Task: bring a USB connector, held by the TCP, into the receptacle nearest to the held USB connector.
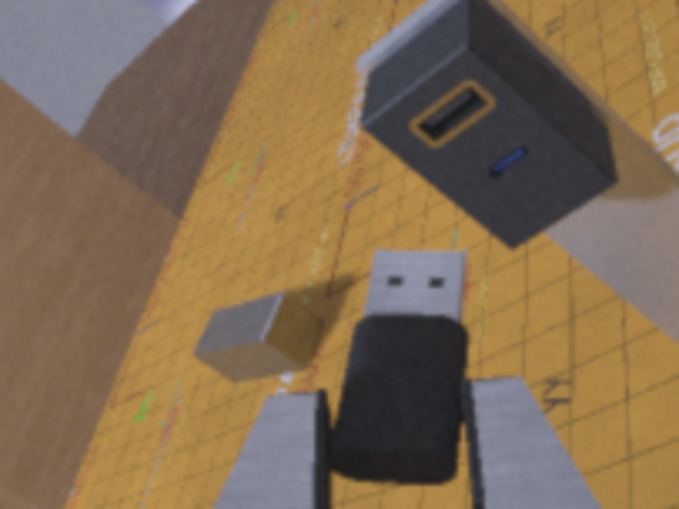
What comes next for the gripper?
Tilt the USB connector's back end 2° right and 2° towards the camera, pivoting on its tip. Twist it 40° counterclockwise, as seen from its back end. Shift the USB connector 0.003 m right and 0.003 m away from the camera. Then push it straight in.
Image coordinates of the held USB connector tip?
[421, 261]
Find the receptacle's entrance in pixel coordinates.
[452, 114]
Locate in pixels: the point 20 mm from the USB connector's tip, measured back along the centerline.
[404, 383]
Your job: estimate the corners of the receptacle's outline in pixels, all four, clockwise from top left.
[415, 125], [469, 84], [489, 103], [435, 142]
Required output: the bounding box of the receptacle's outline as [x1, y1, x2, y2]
[415, 84, 489, 142]
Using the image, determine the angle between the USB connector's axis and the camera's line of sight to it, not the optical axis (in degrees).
48
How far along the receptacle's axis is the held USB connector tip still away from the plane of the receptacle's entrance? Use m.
0.038 m
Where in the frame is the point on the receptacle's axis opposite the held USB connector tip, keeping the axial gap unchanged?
[445, 280]
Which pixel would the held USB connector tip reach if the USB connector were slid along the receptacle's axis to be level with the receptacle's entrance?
[432, 96]
